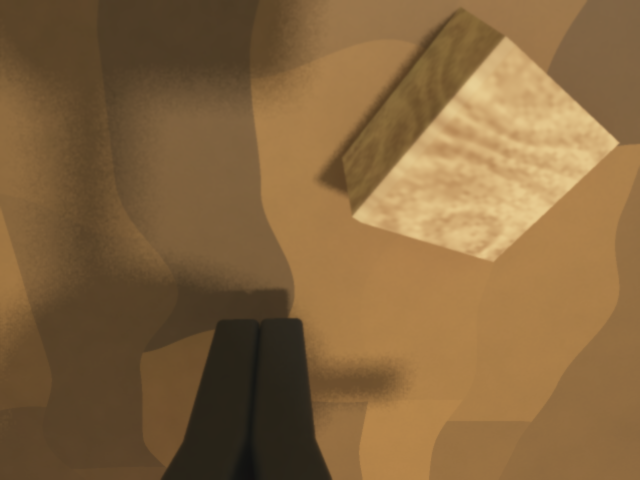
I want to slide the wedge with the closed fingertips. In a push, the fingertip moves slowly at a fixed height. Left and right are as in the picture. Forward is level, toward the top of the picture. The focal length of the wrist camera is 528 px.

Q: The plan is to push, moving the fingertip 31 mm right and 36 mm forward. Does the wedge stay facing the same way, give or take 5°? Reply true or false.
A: true
